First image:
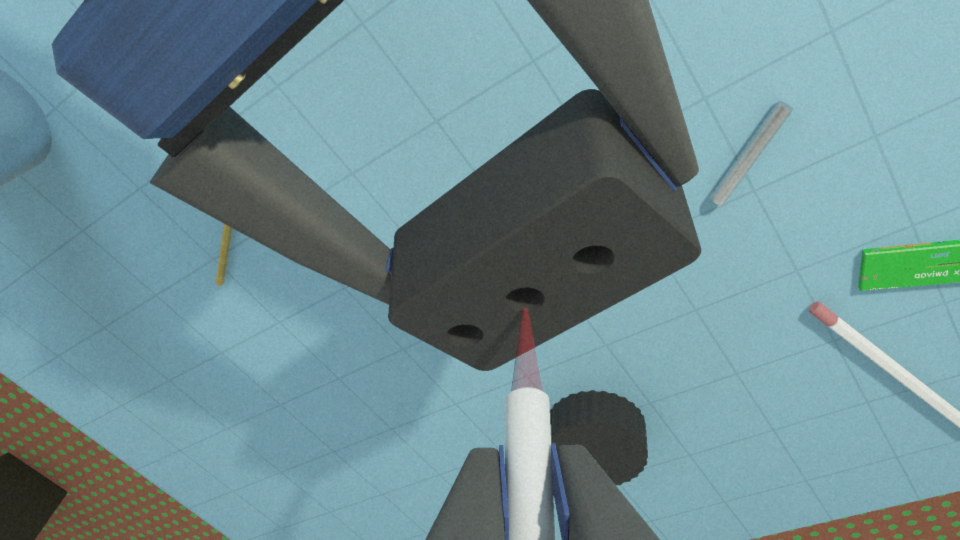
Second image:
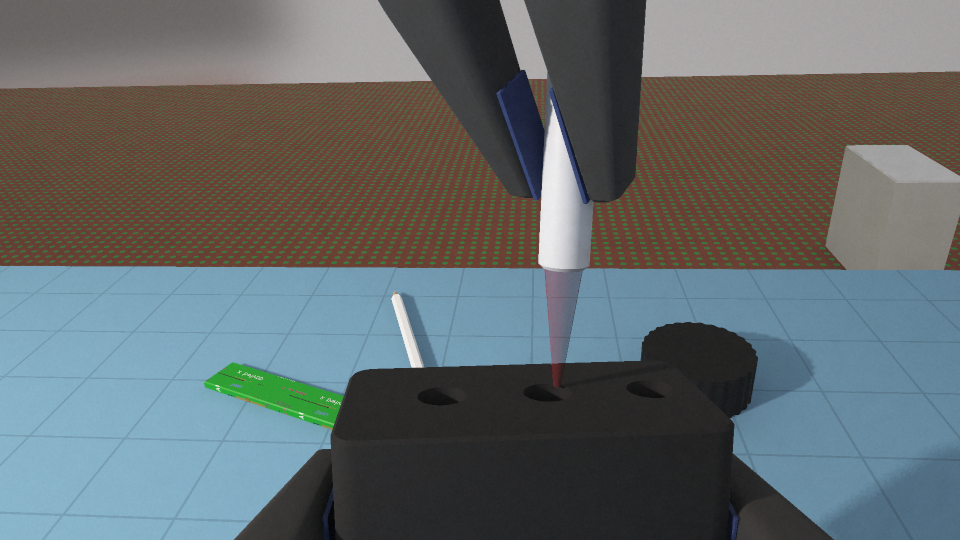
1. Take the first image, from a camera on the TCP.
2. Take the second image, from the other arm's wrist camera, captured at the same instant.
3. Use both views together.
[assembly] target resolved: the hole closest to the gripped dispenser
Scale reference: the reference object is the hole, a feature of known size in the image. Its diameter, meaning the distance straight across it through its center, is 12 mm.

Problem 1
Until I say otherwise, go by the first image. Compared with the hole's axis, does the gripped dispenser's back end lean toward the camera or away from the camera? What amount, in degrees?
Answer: 0°

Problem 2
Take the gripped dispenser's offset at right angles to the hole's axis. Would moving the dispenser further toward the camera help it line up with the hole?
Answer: Yes

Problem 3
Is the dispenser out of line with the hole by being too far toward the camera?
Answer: No

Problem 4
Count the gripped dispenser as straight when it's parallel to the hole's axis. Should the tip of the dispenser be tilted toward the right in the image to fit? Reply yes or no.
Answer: no

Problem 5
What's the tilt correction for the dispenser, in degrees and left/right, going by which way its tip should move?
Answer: 3° left
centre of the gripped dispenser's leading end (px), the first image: (525, 309)
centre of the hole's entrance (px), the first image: (524, 299)
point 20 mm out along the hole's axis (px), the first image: (529, 355)
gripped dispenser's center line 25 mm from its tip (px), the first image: (526, 379)
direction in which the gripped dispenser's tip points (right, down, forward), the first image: [0.02, -0.76, 0.65]
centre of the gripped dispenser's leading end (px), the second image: (557, 386)
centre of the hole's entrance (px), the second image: (547, 392)
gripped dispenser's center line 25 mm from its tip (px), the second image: (562, 289)
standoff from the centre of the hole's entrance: 0.2 mm
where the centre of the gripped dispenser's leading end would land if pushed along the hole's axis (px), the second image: (557, 387)
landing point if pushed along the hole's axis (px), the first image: (525, 309)

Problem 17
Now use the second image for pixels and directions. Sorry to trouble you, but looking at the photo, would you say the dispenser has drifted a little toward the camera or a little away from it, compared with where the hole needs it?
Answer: away

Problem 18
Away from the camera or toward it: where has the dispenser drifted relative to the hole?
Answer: Away from it

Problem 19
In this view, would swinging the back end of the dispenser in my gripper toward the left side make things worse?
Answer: No

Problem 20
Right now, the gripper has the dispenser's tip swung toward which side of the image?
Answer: Left
